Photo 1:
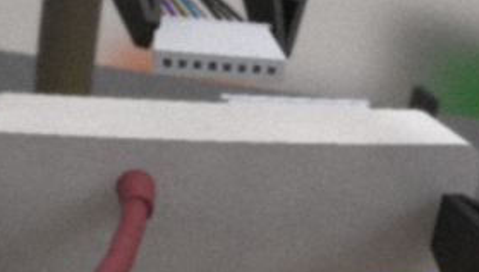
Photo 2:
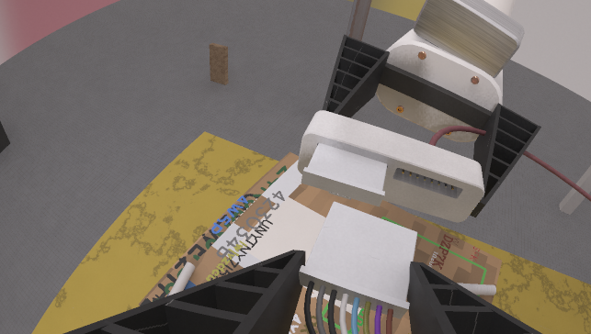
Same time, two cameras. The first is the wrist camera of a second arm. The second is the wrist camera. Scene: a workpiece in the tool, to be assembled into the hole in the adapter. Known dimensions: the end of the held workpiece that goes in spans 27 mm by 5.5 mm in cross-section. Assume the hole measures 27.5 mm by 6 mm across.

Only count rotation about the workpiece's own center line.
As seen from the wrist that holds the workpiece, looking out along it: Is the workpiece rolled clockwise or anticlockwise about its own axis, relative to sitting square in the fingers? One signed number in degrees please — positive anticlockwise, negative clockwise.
-11.3
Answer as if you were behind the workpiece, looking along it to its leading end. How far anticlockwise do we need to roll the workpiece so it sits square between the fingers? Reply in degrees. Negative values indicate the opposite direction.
11.3
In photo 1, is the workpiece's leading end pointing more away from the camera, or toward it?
toward
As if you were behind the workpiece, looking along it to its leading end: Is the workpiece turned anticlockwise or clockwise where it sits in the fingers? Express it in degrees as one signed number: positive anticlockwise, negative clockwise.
-11.3
